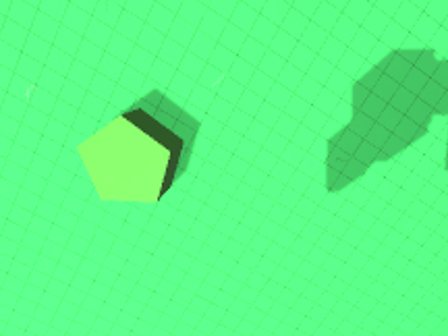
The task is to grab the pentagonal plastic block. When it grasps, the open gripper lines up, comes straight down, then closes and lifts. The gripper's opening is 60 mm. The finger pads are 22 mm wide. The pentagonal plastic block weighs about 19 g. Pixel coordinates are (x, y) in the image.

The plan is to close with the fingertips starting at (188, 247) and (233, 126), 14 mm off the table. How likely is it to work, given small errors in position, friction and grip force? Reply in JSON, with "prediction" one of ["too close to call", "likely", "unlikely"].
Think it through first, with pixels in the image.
Way in: clear.
Between the pads: nothing. They close 7 mm to the side of it.
Answer: {"prediction": "unlikely"}
